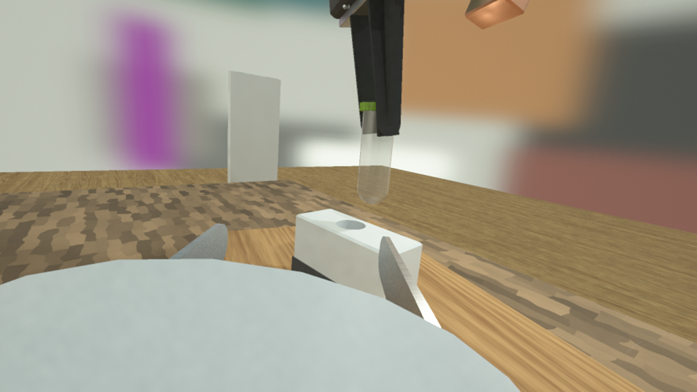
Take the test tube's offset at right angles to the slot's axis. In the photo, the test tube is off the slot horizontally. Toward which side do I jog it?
The left side
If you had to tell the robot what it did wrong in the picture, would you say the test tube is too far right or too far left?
I'd say it's too far right.
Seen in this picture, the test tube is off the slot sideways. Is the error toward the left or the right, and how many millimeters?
Toward the right, 14.7 mm
